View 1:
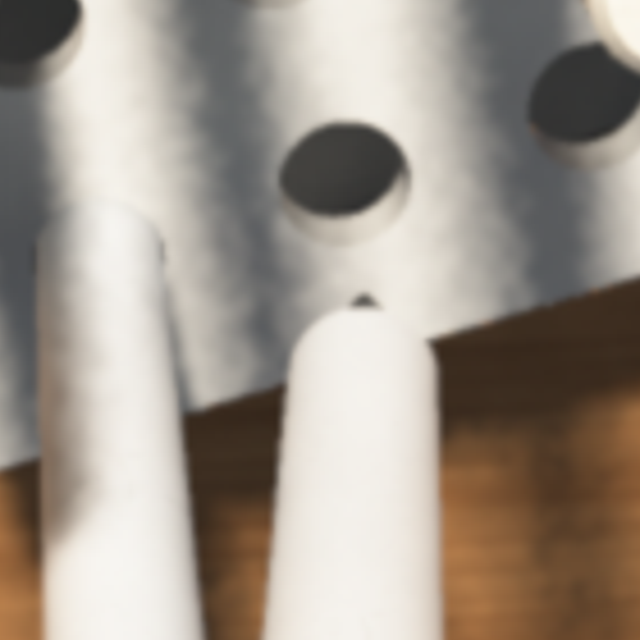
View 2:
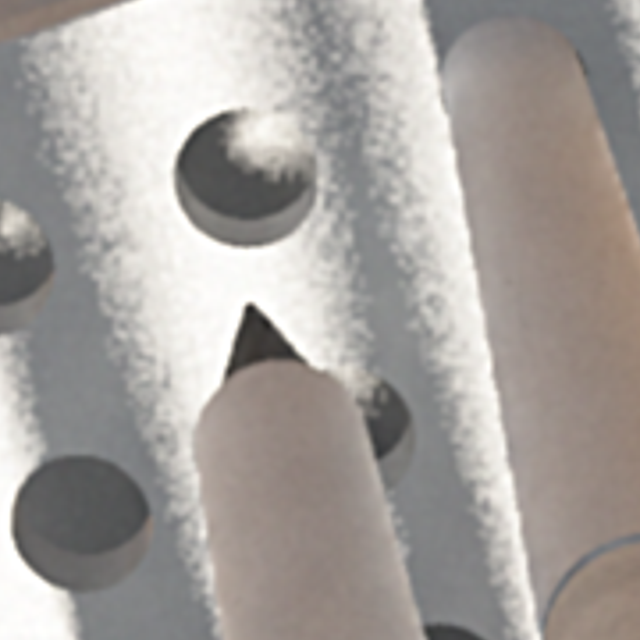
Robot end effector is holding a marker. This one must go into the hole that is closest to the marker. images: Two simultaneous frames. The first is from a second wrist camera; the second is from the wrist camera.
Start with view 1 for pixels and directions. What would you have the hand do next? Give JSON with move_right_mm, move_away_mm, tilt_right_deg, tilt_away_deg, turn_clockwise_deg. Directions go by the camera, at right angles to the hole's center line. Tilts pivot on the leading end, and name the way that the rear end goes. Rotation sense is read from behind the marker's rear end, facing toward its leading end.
{"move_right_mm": 0.6, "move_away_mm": 0.5, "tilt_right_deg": 5, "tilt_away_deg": 6, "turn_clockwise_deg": 0}
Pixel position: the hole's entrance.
(345, 184)
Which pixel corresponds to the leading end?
(365, 300)
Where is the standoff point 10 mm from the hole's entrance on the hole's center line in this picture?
(355, 225)
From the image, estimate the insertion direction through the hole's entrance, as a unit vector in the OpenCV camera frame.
[-0.06, -0.54, 0.84]
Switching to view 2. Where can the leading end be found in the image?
(250, 307)
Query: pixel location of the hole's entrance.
(245, 178)
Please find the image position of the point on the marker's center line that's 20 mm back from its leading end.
(280, 446)
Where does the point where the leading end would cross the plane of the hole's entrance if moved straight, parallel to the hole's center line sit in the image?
(254, 182)
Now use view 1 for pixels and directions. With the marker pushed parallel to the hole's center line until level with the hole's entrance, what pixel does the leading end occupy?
(337, 181)
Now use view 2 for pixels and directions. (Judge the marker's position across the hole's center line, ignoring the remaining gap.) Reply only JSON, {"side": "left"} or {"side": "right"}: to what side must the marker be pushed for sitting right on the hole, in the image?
{"side": "left"}
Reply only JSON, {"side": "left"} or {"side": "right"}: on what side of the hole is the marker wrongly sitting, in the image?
{"side": "right"}
